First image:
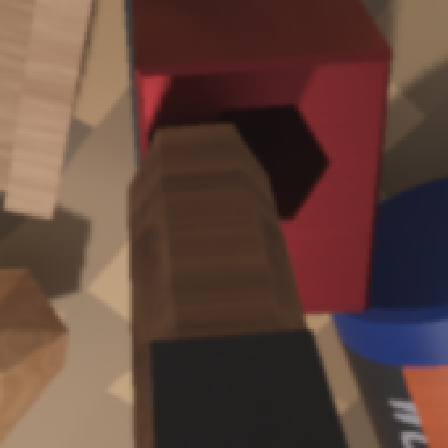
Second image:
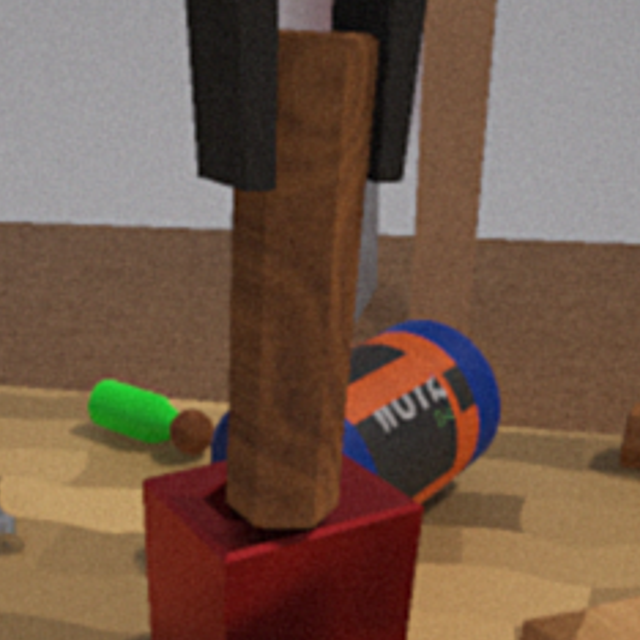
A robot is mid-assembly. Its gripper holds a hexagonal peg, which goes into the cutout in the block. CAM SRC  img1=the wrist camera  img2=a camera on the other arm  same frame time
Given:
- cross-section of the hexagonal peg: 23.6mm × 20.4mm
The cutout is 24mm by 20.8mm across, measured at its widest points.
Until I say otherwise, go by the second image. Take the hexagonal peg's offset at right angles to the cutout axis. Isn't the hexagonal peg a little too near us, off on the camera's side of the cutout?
Yes

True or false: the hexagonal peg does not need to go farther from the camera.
False

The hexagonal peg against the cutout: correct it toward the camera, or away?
away

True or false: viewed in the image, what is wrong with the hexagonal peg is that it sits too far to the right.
True
